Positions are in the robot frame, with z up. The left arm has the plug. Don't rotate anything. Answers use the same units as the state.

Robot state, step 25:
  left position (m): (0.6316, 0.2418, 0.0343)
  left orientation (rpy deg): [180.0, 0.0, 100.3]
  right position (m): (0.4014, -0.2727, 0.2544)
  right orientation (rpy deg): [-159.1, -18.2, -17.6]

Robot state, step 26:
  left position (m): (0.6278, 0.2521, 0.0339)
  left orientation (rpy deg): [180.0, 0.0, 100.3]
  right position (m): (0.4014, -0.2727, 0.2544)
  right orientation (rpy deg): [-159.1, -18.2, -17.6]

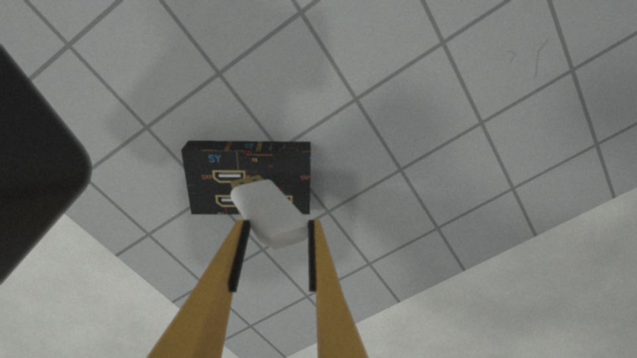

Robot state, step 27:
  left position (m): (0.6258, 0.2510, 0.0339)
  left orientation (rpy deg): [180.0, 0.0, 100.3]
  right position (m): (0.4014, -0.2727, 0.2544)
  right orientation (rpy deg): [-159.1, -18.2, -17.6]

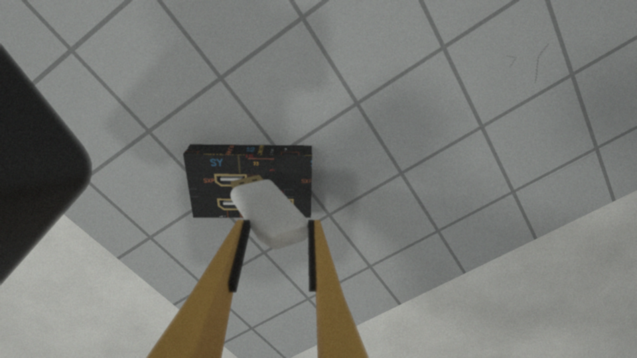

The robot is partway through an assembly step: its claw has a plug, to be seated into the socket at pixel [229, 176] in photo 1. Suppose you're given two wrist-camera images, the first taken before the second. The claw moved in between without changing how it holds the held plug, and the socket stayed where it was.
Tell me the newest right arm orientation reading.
[-159.1, -18.2, -17.6]
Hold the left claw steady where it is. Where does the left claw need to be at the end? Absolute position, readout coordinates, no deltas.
(0.6258, 0.2510, 0.0339)
